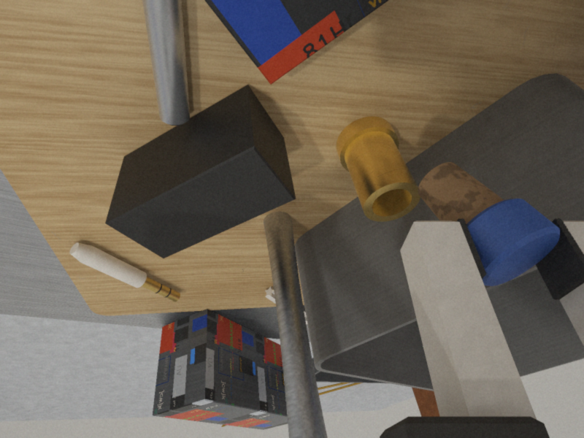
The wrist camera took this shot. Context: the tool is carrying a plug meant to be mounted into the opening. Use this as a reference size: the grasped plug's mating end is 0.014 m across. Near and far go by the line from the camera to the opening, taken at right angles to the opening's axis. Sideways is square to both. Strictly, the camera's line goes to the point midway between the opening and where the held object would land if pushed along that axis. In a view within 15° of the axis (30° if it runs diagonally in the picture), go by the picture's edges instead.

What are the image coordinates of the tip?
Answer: (437, 180)
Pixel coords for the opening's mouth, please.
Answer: (391, 203)
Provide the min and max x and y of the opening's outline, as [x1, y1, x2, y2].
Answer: [372, 189, 411, 216]
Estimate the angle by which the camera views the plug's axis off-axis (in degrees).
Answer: 59
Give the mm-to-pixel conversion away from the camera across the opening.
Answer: 1.7
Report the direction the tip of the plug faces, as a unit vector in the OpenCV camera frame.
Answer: [-0.36, -0.68, 0.64]
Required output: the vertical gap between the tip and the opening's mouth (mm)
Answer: 15.8
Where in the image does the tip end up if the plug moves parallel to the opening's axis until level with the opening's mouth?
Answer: (416, 144)
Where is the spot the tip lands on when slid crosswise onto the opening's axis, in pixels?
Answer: (407, 237)
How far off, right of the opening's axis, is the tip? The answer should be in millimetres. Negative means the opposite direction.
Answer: 15.1
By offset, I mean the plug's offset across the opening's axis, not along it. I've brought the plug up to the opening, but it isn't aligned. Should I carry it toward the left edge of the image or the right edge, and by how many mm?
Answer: The left edge, 15.1 mm
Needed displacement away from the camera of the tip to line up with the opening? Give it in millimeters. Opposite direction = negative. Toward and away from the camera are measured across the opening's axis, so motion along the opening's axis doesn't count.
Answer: 21.6
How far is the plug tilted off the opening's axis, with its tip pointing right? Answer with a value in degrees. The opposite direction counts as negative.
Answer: -13
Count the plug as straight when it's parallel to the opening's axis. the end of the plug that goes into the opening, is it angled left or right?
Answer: left
